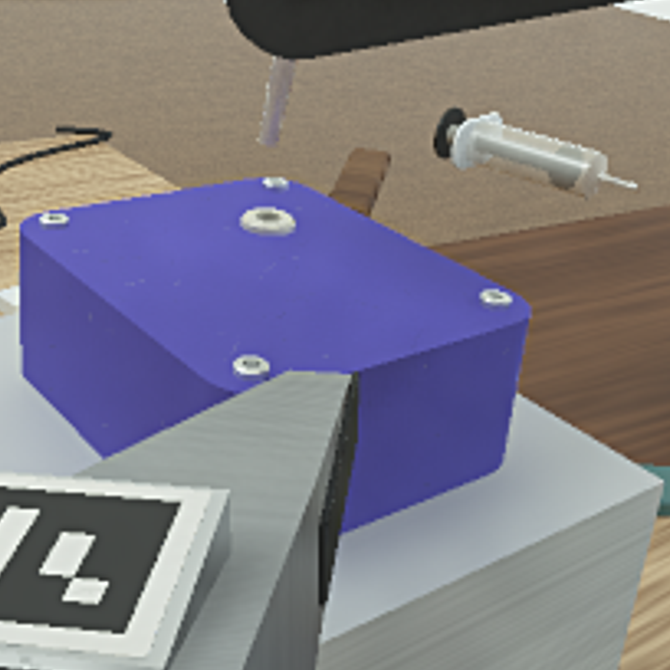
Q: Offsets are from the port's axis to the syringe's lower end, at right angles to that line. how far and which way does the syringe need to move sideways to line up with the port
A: 1 mm right

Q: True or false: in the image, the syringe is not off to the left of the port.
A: False

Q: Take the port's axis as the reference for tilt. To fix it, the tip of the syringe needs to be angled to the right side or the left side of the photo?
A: It needs to be angled to the right side.

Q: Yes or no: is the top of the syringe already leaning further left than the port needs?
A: no
